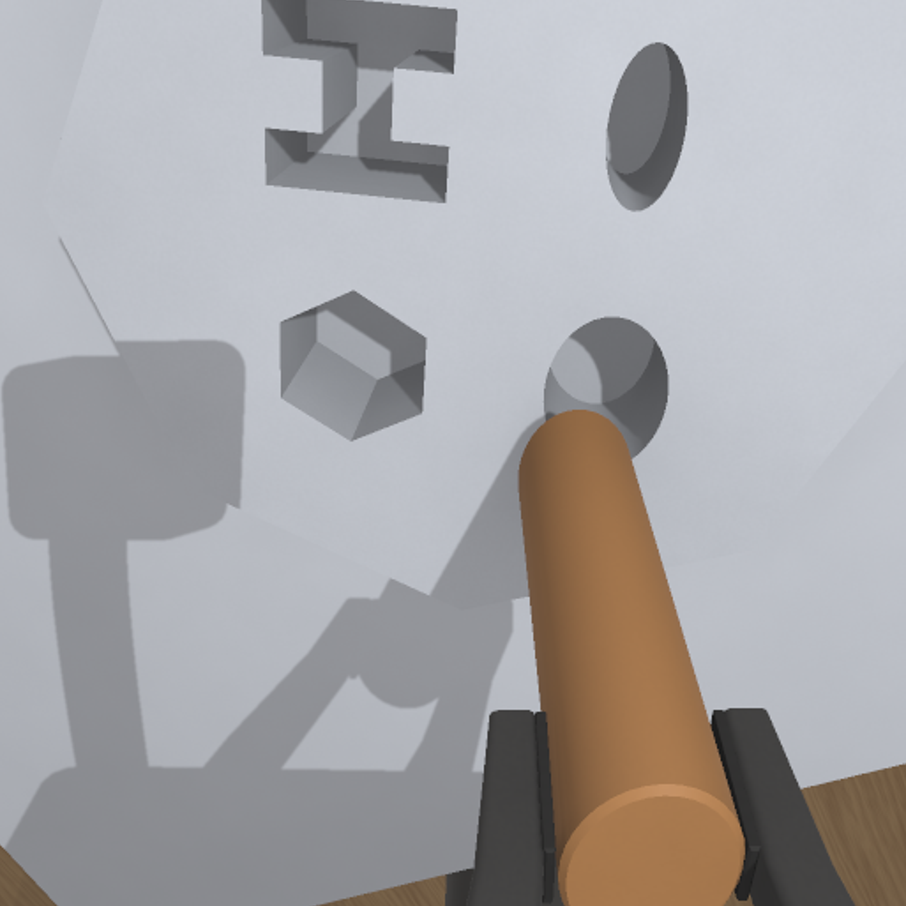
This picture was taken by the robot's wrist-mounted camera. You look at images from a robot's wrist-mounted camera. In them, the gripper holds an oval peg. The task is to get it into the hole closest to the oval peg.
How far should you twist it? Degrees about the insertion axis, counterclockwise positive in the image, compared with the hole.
-5
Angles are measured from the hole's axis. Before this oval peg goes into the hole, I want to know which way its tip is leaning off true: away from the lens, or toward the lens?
Toward the lens
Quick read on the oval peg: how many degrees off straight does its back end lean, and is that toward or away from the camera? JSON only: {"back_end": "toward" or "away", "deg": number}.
{"back_end": "away", "deg": 4}
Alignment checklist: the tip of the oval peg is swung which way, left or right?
left
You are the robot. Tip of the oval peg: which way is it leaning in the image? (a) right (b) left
b
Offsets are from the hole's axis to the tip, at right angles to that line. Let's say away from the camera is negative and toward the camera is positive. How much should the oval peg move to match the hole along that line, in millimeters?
+16 mm
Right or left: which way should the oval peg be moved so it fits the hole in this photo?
right
